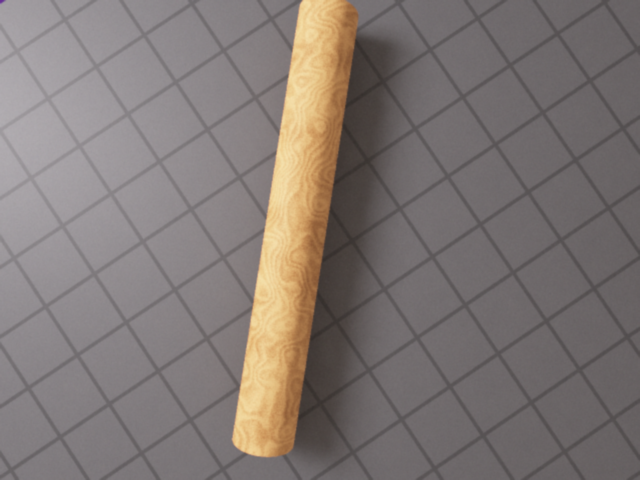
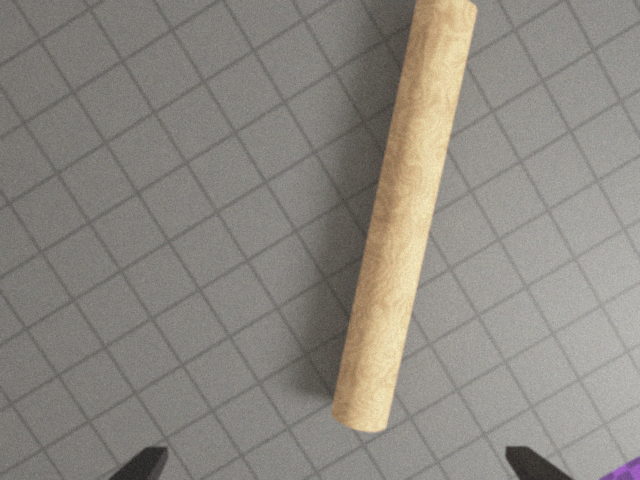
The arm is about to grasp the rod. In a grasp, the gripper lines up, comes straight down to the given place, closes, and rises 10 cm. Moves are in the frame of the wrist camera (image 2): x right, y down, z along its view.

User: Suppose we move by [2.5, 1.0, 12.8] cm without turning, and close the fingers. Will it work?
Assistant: Yes.

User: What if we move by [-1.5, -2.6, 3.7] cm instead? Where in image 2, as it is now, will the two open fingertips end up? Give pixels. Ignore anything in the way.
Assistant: [154, 336] and [425, 337]

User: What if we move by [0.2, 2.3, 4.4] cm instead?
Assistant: [207, 466] and [469, 465]

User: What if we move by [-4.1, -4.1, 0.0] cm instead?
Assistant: [22, 306] and [360, 306]
